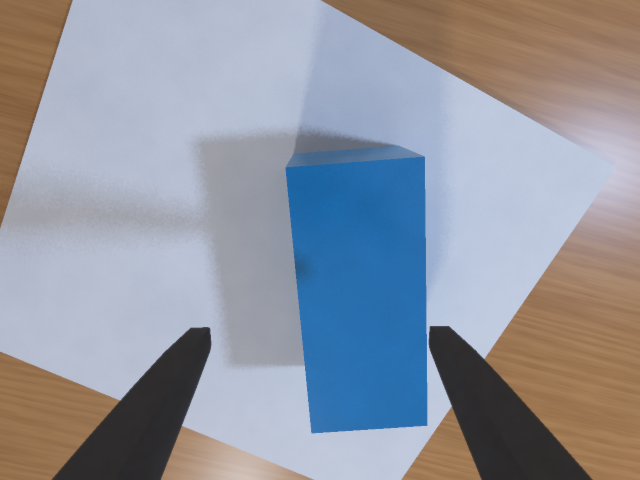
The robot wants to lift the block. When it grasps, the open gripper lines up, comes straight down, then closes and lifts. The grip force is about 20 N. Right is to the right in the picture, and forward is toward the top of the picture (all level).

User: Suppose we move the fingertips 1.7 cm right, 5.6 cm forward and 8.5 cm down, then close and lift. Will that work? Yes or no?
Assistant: No

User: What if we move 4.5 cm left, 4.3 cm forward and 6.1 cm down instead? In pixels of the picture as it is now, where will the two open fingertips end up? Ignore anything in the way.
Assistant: (128, 168) and (290, 167)

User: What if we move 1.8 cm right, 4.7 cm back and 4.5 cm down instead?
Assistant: (283, 383) and (437, 382)
